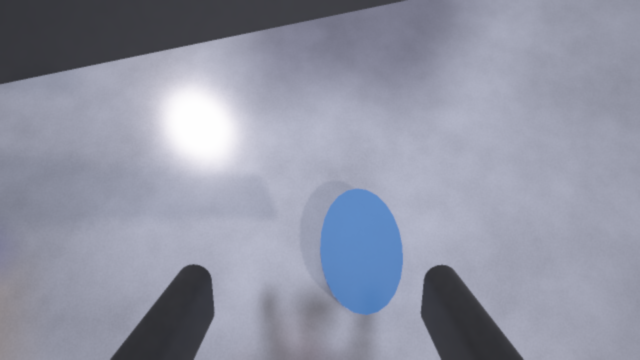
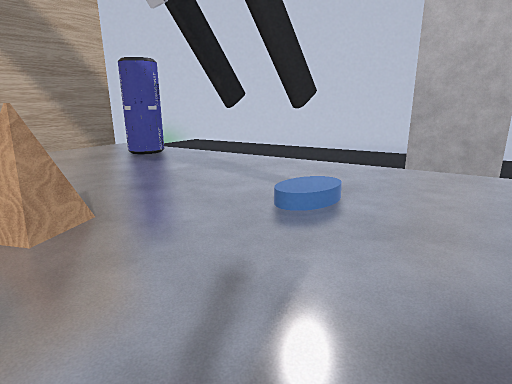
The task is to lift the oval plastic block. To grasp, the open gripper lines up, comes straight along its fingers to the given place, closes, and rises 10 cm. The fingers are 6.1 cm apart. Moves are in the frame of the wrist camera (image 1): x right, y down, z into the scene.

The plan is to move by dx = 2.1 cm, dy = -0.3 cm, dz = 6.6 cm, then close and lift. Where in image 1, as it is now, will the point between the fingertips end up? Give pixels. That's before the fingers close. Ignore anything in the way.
(361, 242)

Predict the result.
It's held firmly, and lifts cleanly.
